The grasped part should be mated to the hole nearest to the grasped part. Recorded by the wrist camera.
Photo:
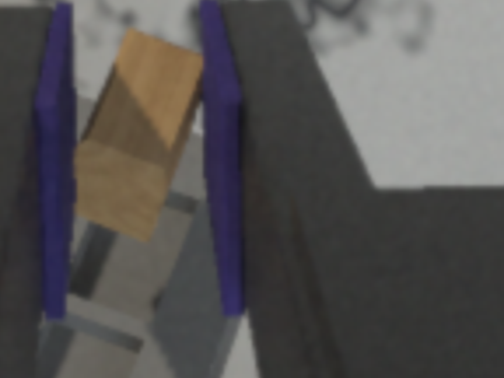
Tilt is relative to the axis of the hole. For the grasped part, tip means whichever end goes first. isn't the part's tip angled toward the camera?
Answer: no
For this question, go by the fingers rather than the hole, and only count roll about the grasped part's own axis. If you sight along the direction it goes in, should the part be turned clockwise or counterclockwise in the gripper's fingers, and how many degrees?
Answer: Counterclockwise, 21 degrees
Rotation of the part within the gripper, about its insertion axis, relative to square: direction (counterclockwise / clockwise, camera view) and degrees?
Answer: clockwise, 21°
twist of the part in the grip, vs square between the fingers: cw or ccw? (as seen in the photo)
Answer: cw
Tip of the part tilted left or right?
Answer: Left
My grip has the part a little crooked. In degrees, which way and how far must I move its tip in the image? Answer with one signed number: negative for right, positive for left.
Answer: -7°
